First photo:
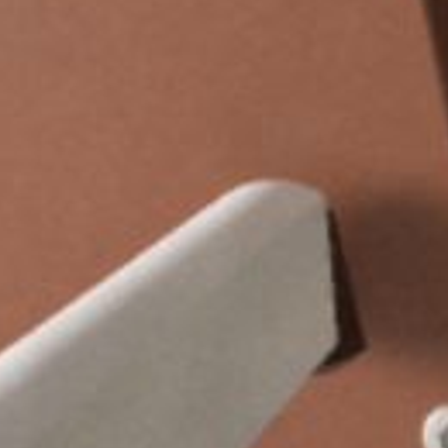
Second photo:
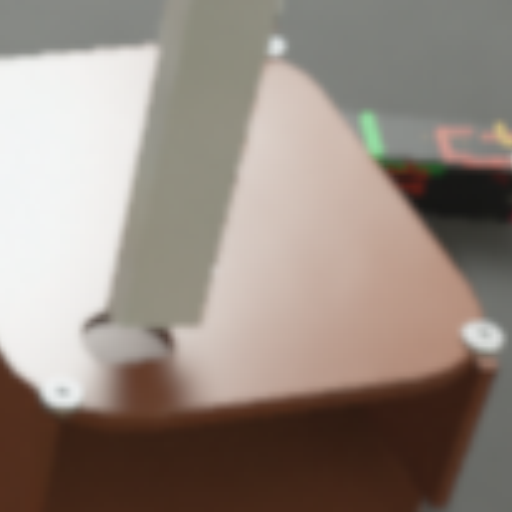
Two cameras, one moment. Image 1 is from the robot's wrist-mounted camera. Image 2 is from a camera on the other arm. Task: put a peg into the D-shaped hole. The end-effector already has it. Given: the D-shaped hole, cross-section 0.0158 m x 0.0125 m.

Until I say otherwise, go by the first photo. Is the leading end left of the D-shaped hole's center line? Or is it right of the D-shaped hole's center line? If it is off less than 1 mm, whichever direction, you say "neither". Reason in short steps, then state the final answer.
Leading end at (282, 269), D-shaped hole at (301, 290)
Gap along the axis ≈ 5.8 mm
Pushed straight in, it lands at (298, 255)
Its miss has a component of 2.8 px left
Scale that way ≈ 11.0 px/mm
Offset = 2.8 / 11.0 = 0.3 mm
Final answer: neither

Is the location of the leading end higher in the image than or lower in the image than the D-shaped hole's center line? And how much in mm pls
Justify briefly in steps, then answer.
Leading end at (282, 269), D-shaped hole at (301, 290)
Gap along the axis ≈ 5.8 mm
Pushed straight in, it lands at (298, 255)
Its miss has a component of 35.3 px up in the image
Scale that way ≈ 11.11 px/mm
Offset = 35.3 / 11.11 = 3.2 mm
Final answer: 3.2 mm higher

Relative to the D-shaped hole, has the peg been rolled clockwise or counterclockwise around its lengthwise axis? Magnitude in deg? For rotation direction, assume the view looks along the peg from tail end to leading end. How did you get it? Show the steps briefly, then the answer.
Across its leading end, its midline runs from (274, 187) to (289, 349)
Matched to the D-shaped hole, that would run from (261, 189) to (302, 348)
So it's rolled about 9° clockwise
Final answer: 9° clockwise

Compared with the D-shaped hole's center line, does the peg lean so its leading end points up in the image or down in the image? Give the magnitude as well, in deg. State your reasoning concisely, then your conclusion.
Leading end at (282, 269)
30 mm back along its center line: (181, 362)
If it were straight, that would be at (181, 362)
The difference has a component of 0.0 px up in the image
At about 13.42 px/mm, that's 0.0 / 13.42 = 0.0 mm
Its tail end leans asin(0.0 / 30) = 0° that way
Final answer: 0°
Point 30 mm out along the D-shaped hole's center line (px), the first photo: (209, 382)
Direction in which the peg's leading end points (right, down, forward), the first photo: [0.15, -0.36, 0.92]
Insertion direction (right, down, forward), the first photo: [0.15, -0.36, 0.92]
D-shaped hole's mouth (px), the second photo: (127, 340)
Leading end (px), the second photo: (153, 312)
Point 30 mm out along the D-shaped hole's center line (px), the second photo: (160, 193)
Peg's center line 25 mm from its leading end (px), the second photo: (181, 188)
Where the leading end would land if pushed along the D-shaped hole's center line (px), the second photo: (147, 339)
